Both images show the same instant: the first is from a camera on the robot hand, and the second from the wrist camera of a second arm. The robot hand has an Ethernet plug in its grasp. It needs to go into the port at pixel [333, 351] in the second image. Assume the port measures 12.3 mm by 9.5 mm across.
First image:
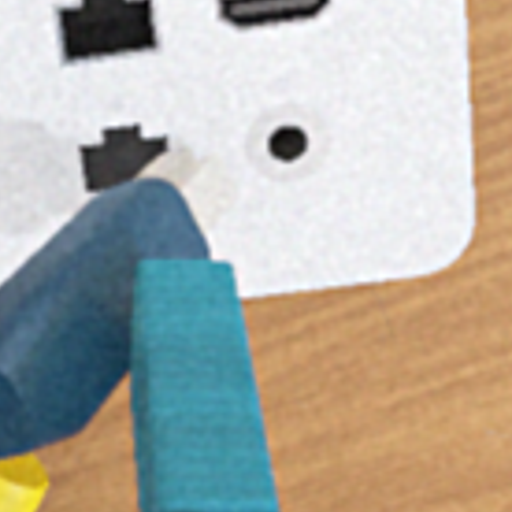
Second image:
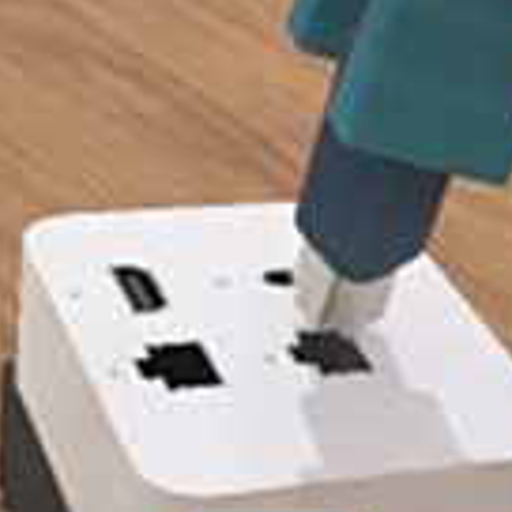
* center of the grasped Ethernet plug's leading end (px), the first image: (194, 185)
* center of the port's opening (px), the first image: (126, 164)
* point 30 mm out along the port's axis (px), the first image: (142, 275)
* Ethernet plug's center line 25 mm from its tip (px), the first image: (114, 271)
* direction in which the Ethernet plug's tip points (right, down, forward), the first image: [0.48, -0.29, 0.83]
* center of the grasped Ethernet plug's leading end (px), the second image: (336, 298)
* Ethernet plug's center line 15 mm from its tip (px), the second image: (359, 231)
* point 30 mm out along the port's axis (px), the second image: (356, 139)
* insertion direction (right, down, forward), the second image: [-0.16, 0.93, 0.33]
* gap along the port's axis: 3 mm
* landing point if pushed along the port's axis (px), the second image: (334, 320)
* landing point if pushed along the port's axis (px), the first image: (191, 175)

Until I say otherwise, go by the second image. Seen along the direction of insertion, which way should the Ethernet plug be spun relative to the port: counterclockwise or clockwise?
It should be spun clockwise.

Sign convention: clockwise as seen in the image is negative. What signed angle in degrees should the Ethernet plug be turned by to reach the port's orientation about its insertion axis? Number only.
-23

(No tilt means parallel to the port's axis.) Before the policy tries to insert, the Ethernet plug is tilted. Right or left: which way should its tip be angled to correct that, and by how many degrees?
Right, 8 degrees

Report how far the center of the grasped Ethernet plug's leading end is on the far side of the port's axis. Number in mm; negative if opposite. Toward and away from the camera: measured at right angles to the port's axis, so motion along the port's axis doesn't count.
9

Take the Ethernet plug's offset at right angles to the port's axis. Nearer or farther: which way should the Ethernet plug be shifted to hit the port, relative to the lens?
Nearer

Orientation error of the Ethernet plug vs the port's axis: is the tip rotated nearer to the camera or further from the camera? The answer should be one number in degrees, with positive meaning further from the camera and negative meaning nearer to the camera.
27

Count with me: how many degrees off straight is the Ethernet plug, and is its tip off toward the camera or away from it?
27 degrees, away from the camera.
